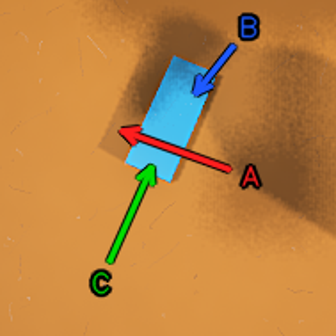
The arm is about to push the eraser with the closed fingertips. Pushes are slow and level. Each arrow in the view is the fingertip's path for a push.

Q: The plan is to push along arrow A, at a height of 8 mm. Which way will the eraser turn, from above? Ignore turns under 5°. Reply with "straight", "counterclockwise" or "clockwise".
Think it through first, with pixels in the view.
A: The push goes from [228, 169] to [123, 131].
In the view, it goes mostly left.
The center of mass is at [171, 119].
The push's line passes below the center of mass.
Pushing left, below the center of mass, turns it clockwise.
Answer: clockwise
